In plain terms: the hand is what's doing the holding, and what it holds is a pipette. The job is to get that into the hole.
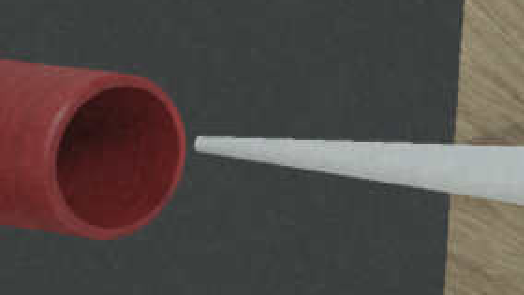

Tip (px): (198, 143)
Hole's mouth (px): (121, 157)
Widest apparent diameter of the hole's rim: 145 px
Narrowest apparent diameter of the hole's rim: 119 px
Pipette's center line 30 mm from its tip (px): (478, 171)
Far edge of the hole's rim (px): (177, 164)
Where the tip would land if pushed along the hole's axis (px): (130, 135)
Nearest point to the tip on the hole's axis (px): (189, 166)

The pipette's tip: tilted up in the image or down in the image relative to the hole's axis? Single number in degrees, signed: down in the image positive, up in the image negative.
2.3

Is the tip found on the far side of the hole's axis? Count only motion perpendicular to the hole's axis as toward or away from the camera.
Yes

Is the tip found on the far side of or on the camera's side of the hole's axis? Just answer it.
Far side

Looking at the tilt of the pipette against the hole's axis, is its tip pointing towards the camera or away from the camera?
Towards

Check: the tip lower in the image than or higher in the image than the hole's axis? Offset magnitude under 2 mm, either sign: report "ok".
Higher

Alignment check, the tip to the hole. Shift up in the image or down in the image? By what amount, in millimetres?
Down, 2.6 mm
